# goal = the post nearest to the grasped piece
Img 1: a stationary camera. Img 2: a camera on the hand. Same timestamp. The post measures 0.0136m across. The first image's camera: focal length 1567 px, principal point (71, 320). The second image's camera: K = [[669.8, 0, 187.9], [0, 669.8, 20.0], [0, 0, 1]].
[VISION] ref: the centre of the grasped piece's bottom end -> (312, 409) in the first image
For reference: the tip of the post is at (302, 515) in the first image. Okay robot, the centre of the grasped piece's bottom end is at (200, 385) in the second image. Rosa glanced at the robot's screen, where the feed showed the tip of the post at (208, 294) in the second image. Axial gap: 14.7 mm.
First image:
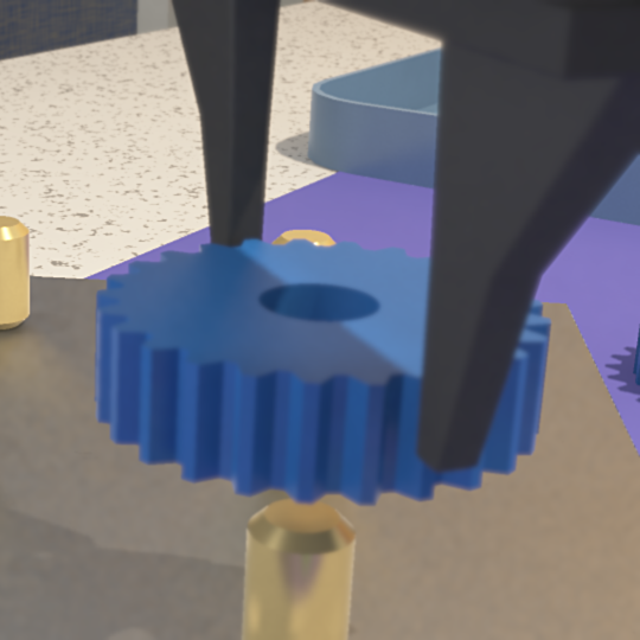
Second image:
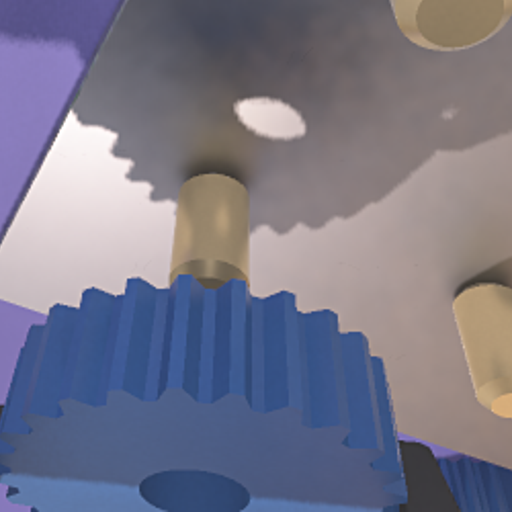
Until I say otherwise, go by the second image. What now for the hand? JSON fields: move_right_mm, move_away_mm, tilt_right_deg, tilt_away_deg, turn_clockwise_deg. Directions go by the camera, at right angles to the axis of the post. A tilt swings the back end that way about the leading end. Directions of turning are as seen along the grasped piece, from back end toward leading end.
{"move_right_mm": 0.3, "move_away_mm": -0.3, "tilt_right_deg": 0, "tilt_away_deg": 0, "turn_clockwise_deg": 0}
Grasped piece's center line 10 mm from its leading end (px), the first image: (317, 332)
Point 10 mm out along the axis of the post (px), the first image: (306, 442)
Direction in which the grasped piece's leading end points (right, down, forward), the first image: [-0.01, 0.94, 0.33]
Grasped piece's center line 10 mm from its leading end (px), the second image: (196, 460)
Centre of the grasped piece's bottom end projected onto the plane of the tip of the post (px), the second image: (206, 295)
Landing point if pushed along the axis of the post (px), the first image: (305, 516)
